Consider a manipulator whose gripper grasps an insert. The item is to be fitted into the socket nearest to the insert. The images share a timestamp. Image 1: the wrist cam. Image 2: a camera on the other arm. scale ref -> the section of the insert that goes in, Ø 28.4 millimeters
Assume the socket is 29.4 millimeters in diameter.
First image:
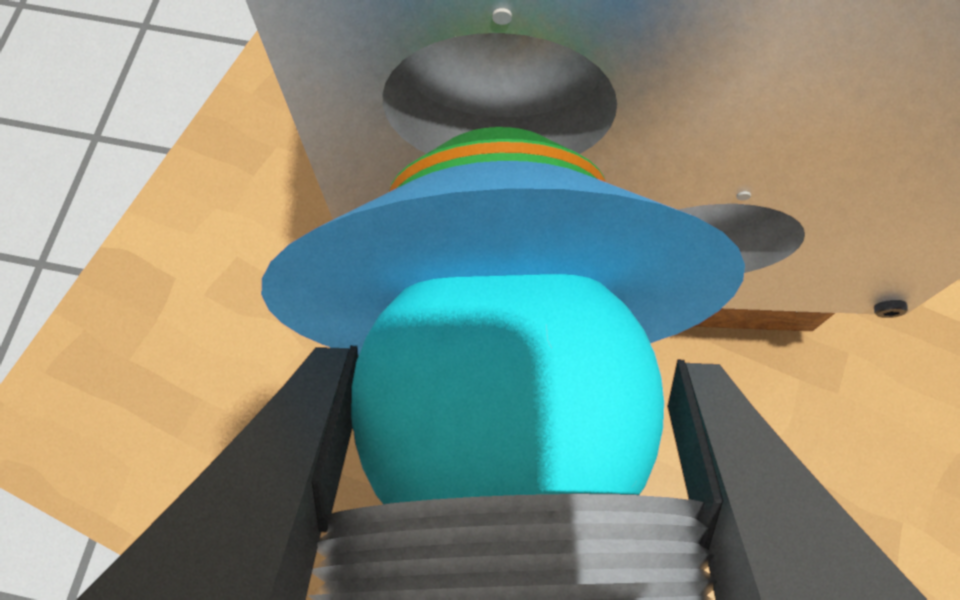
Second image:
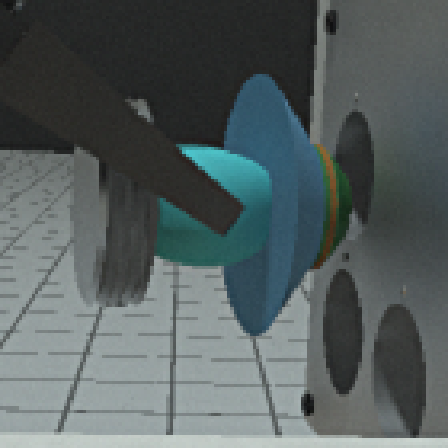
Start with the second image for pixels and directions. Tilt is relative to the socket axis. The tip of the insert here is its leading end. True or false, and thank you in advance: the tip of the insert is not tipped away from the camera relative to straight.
False

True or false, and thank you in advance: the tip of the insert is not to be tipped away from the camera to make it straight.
True

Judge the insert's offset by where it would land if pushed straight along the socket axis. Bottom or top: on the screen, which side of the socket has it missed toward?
bottom

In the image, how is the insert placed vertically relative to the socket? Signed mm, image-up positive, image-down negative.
-7.3 mm

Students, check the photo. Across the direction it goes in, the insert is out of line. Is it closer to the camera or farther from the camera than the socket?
Farther

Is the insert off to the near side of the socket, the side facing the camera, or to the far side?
far
